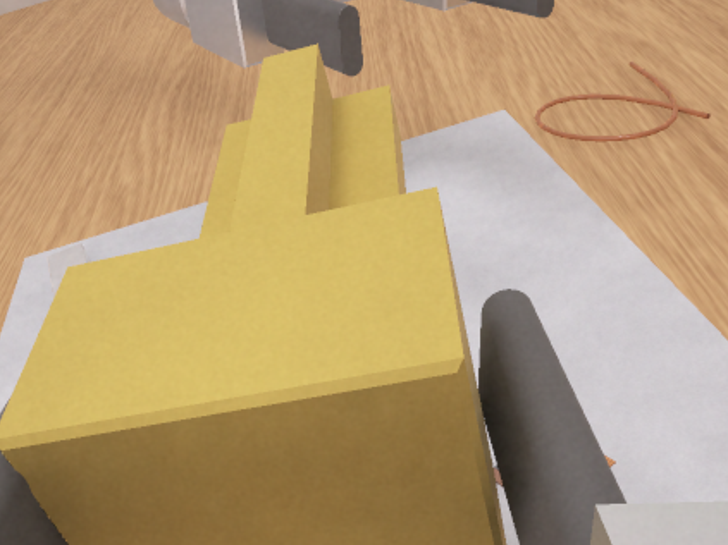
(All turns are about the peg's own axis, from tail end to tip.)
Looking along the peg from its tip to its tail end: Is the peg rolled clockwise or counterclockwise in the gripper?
Clockwise
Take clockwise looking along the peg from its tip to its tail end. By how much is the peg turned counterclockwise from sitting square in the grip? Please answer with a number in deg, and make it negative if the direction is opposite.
-12
